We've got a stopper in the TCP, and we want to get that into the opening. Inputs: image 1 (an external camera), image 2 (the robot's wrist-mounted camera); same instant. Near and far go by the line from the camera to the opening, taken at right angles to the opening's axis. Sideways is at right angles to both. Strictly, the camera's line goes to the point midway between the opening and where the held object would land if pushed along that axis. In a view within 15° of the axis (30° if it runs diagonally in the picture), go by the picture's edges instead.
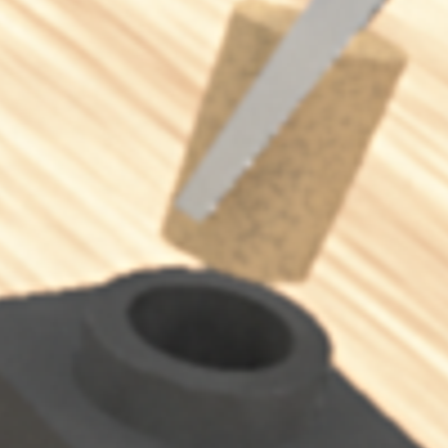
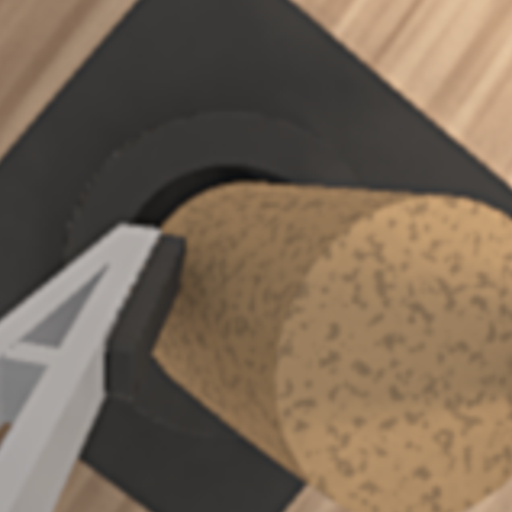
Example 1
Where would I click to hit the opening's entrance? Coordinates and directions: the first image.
[210, 326]
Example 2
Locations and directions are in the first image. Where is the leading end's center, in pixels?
[232, 255]
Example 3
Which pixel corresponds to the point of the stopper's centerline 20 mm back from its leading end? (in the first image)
[282, 129]
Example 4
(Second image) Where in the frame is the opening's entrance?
[231, 277]
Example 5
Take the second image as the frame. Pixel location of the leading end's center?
[245, 293]
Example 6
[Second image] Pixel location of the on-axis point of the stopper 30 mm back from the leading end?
[395, 350]
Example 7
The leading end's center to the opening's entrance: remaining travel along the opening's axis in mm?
12.7 mm
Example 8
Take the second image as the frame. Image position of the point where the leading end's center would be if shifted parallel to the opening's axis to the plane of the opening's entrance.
[230, 279]
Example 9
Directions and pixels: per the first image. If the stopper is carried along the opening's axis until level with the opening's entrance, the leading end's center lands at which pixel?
[212, 327]
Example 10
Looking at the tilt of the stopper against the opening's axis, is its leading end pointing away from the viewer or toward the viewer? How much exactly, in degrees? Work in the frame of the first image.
toward, 15°
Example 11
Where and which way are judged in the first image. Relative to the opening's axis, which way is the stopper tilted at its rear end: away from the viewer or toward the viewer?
away
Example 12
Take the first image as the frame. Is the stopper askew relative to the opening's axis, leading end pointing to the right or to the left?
left
